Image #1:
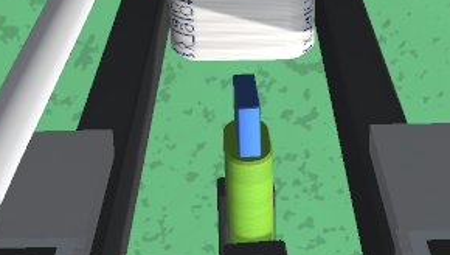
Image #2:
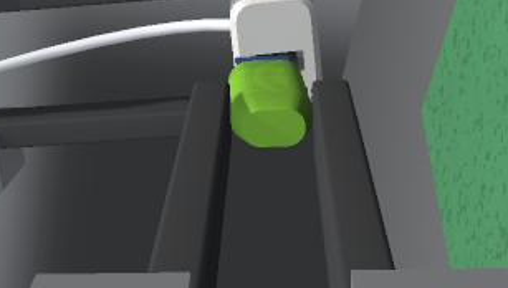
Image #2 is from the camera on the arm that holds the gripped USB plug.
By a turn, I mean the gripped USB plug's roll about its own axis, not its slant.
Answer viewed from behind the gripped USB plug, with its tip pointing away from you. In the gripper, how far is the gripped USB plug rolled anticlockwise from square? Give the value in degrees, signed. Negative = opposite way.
0
